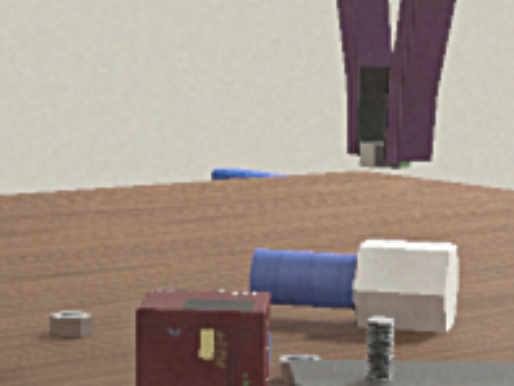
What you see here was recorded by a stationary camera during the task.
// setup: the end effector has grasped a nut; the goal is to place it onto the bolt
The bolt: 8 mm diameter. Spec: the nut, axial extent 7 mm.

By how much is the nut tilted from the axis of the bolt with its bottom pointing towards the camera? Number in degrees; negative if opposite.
0
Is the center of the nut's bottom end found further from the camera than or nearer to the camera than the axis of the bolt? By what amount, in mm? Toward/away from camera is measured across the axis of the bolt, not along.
Can't tell exactly from this view: somewhere between 6 mm nearer and 12 mm further. I'd look again from closer, or from another side.
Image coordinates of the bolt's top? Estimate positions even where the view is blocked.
[380, 319]
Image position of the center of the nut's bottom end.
[384, 166]
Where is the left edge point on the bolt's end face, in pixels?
[367, 318]
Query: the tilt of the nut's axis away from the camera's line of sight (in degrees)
85
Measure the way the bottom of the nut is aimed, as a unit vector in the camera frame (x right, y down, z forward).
[-0.04, 0.99, 0.16]
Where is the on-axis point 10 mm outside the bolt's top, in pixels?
[381, 285]
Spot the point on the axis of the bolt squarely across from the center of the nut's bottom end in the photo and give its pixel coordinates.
[385, 166]
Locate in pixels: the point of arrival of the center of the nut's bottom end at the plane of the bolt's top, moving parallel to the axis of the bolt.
[379, 319]
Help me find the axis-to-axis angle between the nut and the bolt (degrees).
0
